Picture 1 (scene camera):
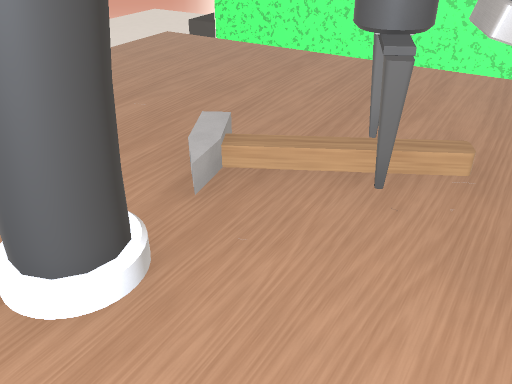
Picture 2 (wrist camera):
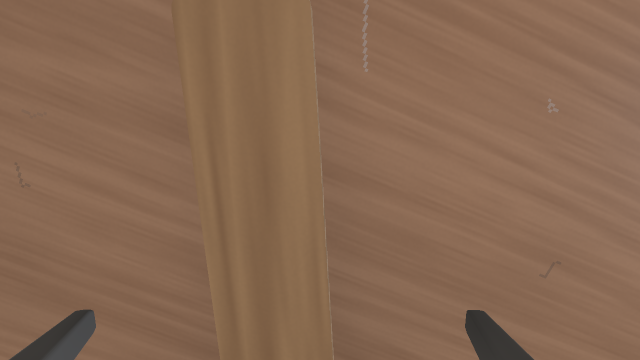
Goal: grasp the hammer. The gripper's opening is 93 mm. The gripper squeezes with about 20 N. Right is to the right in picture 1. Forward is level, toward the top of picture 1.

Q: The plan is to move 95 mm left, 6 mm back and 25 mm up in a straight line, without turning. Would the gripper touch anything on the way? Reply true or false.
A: false
